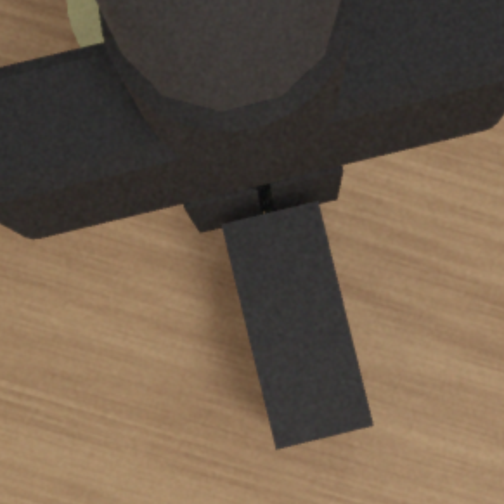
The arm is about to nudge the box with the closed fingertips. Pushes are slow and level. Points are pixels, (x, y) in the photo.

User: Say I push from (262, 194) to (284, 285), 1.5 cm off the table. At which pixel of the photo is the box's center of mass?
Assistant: (297, 332)

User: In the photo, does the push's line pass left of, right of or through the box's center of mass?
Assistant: Through it

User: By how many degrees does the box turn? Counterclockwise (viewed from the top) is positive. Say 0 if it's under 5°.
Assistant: 0
